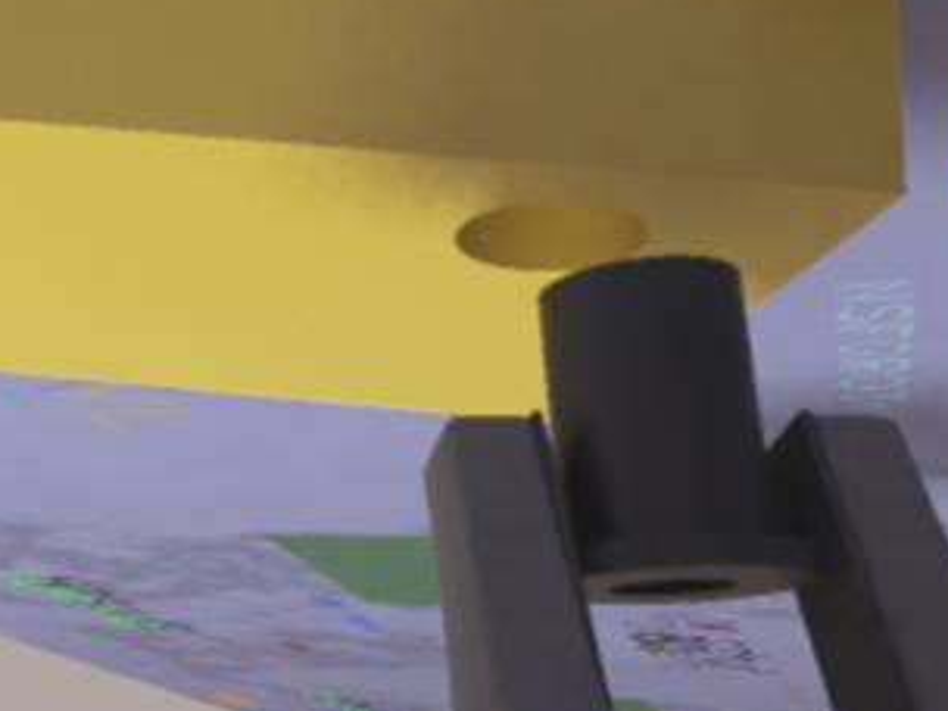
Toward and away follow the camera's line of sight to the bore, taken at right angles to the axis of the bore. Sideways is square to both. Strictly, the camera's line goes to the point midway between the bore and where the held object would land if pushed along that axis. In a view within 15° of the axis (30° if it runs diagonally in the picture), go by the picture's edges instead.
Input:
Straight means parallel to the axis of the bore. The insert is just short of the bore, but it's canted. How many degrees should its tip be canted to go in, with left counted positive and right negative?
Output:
-6°

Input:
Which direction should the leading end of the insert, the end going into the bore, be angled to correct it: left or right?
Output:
right

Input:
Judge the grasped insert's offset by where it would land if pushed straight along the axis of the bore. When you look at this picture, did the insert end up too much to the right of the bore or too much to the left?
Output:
right

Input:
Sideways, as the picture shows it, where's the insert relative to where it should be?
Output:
Too far right

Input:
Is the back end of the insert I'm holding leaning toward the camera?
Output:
No.

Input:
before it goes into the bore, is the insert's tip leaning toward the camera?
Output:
yes

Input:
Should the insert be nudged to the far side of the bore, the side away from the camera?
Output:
Yes

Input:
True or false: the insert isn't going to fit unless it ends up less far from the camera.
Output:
False
